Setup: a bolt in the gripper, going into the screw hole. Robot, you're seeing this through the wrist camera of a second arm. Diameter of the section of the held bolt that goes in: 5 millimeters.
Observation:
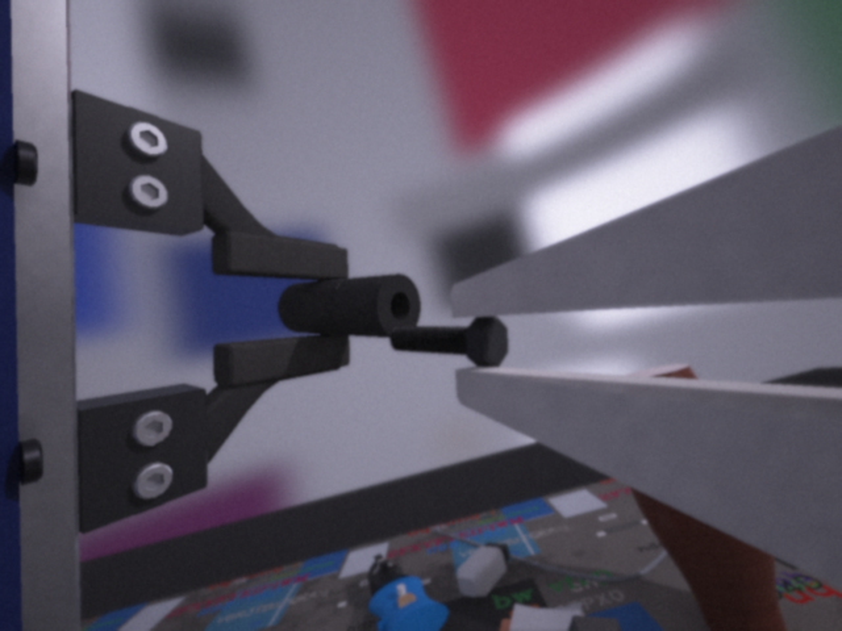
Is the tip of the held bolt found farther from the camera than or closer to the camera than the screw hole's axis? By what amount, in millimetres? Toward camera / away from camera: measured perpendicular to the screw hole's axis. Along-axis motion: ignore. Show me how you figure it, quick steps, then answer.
Leading end at [397, 338], screw hole at [400, 306]
Gap along the axis ≈ 1.6 mm
Pushed straight in, it lands at [391, 338]
Its miss has a component of 8.1 px closer to the camera
Scale that way ≈ 3.42 px/mm
Offset = 8.1 / 3.42 = 2.4 mm
Answer: Closer, 2.4 mm
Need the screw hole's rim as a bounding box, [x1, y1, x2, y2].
[390, 291, 409, 320]
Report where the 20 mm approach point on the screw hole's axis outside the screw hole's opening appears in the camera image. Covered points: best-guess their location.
[488, 304]
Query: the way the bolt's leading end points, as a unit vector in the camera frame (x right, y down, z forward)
[-0.78, 0.03, 0.63]
